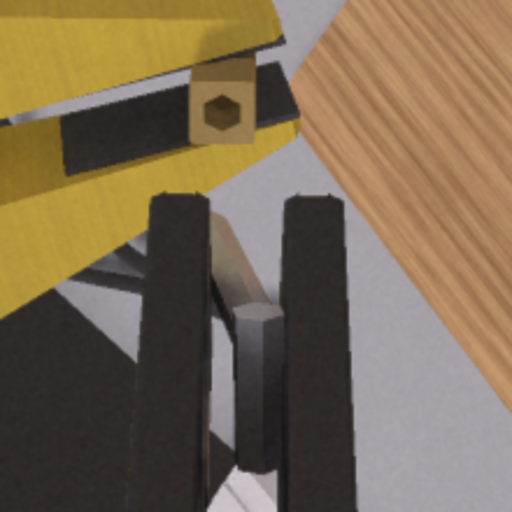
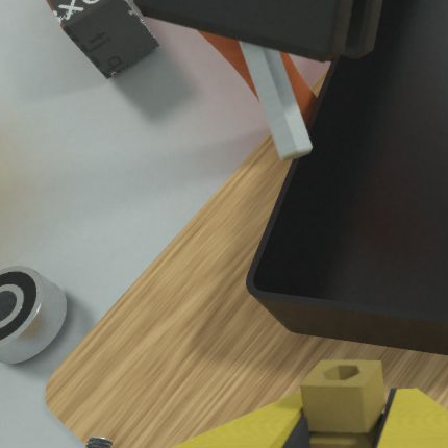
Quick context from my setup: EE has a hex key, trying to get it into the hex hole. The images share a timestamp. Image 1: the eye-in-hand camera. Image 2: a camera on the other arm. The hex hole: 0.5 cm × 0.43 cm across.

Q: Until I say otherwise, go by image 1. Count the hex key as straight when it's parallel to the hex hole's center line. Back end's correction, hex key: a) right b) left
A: b

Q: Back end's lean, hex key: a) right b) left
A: a

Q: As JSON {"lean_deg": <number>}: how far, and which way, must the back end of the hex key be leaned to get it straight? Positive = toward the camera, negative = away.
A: {"lean_deg": -18}

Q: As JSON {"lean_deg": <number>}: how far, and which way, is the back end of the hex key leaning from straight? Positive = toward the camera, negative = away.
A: {"lean_deg": 18}

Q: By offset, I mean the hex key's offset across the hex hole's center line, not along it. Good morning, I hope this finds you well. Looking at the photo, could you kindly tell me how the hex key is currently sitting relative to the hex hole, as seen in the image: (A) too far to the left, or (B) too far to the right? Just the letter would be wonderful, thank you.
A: A

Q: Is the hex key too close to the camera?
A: Yes.
